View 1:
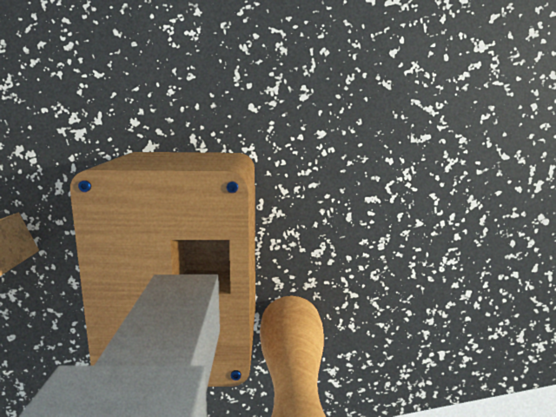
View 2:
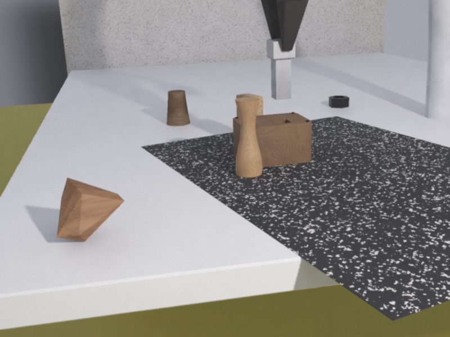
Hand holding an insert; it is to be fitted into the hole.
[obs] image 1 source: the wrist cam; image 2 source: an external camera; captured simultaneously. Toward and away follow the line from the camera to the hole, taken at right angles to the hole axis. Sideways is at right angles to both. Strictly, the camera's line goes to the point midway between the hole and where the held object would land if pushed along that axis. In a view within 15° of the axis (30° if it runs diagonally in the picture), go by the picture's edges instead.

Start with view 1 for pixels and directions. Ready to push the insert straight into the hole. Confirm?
Yes. It's lined up and straight, so push it straight in.
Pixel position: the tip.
(187, 303)
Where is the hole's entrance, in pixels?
(201, 267)
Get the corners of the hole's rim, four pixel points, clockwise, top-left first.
(170, 239), (229, 239), (230, 294), (173, 293)
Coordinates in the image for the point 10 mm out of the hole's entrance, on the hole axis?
(196, 278)
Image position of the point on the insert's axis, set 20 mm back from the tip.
(172, 340)
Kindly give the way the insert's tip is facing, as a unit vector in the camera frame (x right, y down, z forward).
[-0.01, -0.26, 0.97]
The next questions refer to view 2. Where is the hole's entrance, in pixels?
(280, 121)
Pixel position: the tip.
(281, 98)
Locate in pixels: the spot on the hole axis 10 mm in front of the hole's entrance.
(280, 113)
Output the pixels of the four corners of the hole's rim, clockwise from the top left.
(269, 120), (286, 119), (291, 122), (275, 124)
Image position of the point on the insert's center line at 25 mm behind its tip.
(281, 77)
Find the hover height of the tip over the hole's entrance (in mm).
28.9 mm
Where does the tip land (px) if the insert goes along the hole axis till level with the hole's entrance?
(281, 121)
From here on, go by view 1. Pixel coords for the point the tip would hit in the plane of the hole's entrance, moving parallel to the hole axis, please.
(203, 266)
